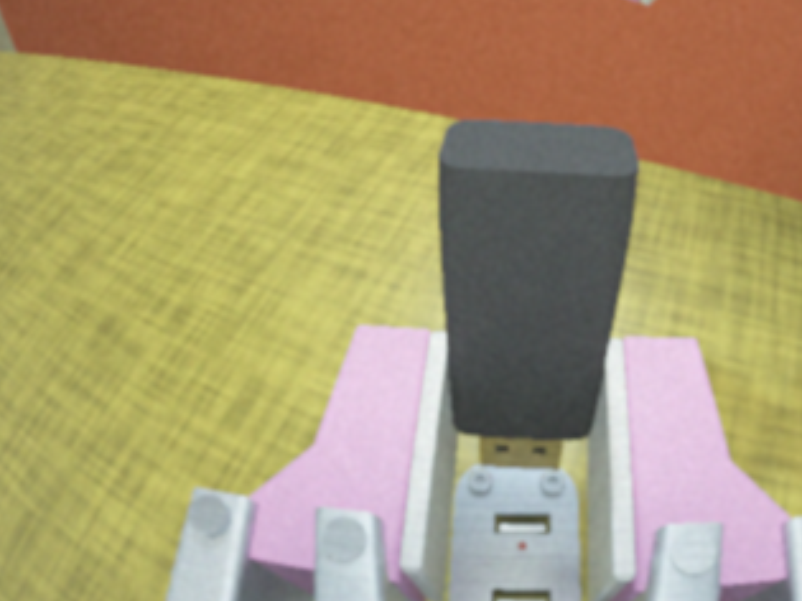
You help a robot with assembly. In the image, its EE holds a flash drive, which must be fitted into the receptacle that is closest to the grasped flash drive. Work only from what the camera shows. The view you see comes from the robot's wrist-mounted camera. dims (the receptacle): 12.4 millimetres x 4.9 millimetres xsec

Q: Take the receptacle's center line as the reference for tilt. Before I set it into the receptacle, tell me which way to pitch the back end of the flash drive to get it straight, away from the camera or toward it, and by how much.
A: Toward the camera by 10.1°
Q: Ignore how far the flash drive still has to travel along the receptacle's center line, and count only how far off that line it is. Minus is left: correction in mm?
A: 0.9 mm
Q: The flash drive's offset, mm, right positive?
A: -0.9 mm
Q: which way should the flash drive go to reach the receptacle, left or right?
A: right
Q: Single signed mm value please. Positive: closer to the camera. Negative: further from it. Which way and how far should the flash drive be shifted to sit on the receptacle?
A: -1.9
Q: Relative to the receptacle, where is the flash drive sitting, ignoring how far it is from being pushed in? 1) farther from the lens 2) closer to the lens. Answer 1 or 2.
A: 2
